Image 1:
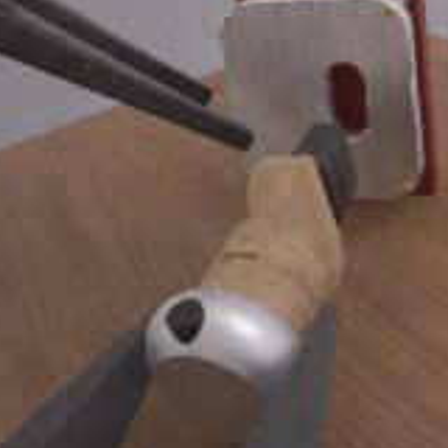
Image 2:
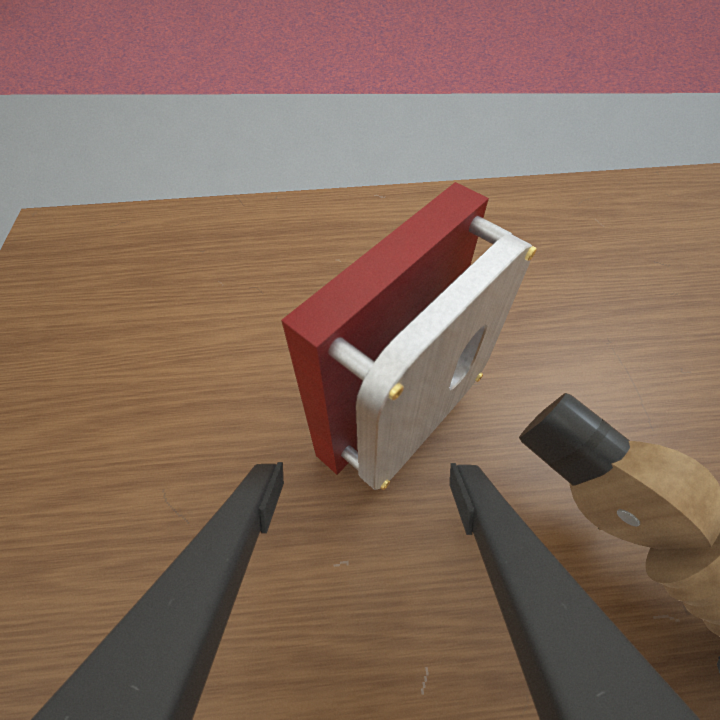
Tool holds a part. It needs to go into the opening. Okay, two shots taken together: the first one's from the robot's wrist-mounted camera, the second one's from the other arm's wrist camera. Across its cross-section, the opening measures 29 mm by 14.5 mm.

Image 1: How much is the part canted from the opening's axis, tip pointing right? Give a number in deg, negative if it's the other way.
2
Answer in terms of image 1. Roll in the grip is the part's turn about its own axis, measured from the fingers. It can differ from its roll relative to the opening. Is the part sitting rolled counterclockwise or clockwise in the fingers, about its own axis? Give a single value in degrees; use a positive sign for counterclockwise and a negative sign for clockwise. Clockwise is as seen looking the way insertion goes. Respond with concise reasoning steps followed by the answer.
Across its tip, its midline runs from (314, 158) to (351, 156)
Square in the fingers, that would run from (313, 156) to (352, 157)
So it's rolled about 5° counterclockwise
Final answer: 5
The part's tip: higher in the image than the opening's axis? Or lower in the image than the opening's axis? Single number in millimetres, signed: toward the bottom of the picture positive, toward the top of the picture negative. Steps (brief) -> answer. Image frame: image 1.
Tip at (332, 157), opening at (346, 102)
Gap along the axis ≈ 27.8 mm
Pushed straight in, it lands at (355, 121)
Its miss has a component of 19.2 px toward the bottom of the picture
Scale that way ≈ 2.63 px/mm
Offset = 19.2 / 2.63 = 7.3 mm
Final answer: 7.3
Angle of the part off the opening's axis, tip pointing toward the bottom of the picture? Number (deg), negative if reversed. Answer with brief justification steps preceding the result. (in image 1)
Tip at (332, 157)
50 mm back along its center line: (279, 262)
If it were straight, that would be at (281, 244)
The difference has a component of 20.0 px toward the bottom of the picture
At about 3.2 px/mm, that's 20.0 / 3.2 = 6.2 mm
Its back end leans asin(6.2 / 50) = 7° that way, so its tip points toward the top of the picture
Final answer: -7
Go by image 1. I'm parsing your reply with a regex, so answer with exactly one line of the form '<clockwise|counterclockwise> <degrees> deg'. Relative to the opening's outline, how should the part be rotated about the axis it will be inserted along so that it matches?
clockwise 5 deg
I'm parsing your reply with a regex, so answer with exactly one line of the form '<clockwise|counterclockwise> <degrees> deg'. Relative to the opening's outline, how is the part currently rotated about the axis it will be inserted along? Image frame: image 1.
counterclockwise 5 deg
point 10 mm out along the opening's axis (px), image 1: (338, 113)
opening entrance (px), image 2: (467, 359)
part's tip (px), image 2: (540, 416)
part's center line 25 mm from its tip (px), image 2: (610, 473)
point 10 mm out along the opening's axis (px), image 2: (494, 376)
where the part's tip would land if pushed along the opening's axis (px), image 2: (467, 367)
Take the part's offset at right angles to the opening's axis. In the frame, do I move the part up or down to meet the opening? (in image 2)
up
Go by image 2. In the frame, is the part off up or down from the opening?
down
